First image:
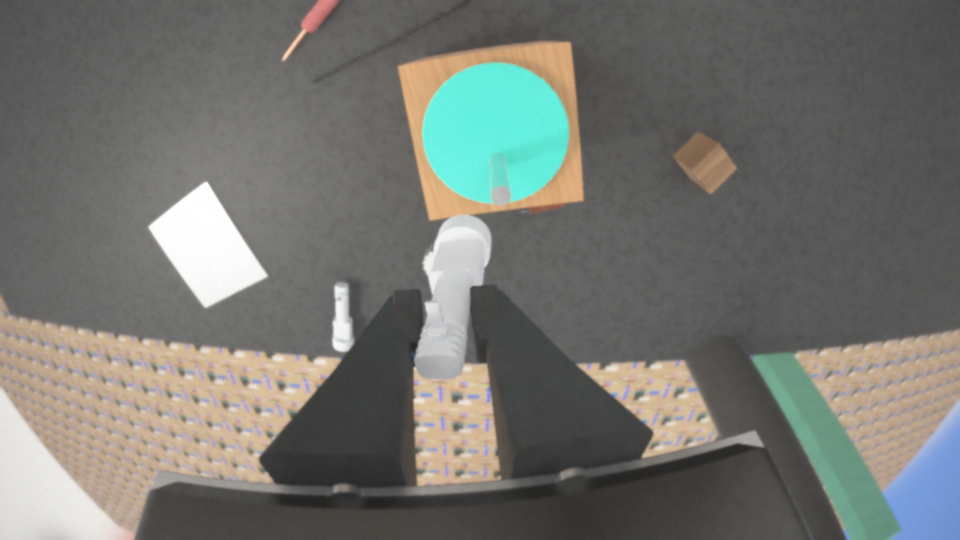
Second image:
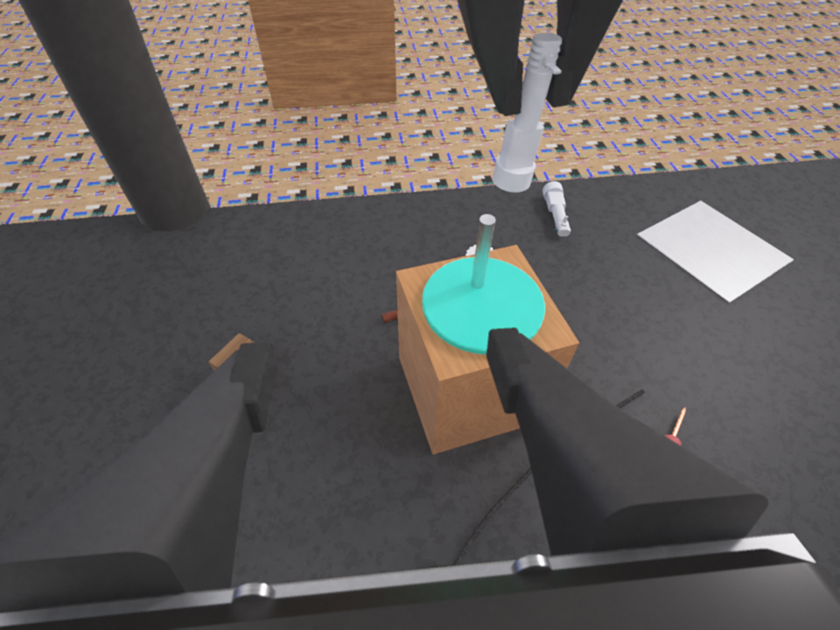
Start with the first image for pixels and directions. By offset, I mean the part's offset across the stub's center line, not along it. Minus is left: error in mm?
-12.7 mm
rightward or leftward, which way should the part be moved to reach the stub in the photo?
rightward
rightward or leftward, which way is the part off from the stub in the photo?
leftward
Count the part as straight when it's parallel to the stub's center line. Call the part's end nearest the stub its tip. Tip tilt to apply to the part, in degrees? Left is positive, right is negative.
+3.1°
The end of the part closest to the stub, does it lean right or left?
It leans right.
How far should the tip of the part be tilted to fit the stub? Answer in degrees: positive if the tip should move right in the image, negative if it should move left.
-3.1°
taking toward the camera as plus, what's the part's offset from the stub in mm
-11.0 mm
